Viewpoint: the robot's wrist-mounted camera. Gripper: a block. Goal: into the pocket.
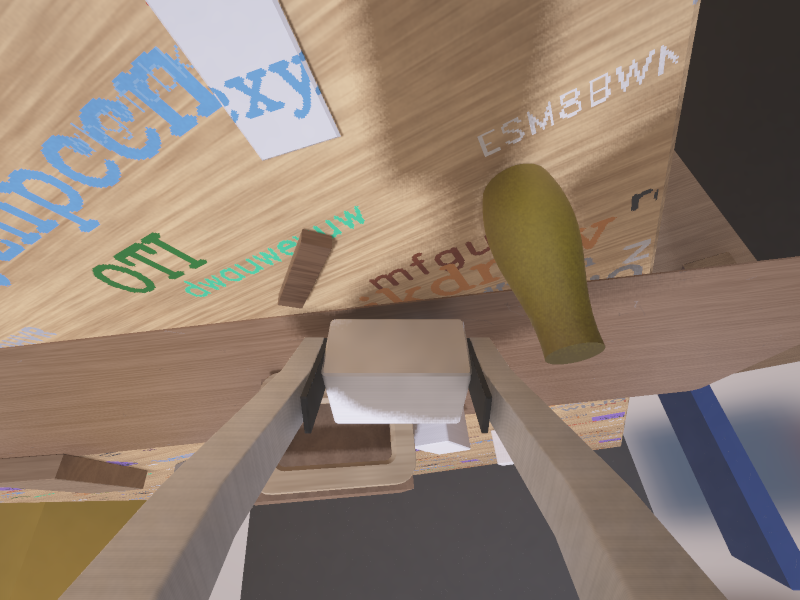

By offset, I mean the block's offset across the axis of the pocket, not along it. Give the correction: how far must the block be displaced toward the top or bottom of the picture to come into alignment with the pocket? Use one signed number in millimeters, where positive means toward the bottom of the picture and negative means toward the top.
+8 mm
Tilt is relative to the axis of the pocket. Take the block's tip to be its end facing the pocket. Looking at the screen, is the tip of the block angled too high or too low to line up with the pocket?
Too low
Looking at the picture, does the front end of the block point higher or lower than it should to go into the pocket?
lower
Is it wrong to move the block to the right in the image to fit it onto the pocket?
Yes
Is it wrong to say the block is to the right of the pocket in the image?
No
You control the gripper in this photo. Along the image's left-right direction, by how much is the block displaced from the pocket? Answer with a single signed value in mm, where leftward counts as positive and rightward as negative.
-22 mm
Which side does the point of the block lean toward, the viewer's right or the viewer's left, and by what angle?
The viewer's right, 12°
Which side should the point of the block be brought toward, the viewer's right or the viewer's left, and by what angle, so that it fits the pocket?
The viewer's left, 12°
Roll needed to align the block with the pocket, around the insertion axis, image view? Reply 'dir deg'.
ccw 7
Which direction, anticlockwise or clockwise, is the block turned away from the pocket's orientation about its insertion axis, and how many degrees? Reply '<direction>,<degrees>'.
clockwise,7
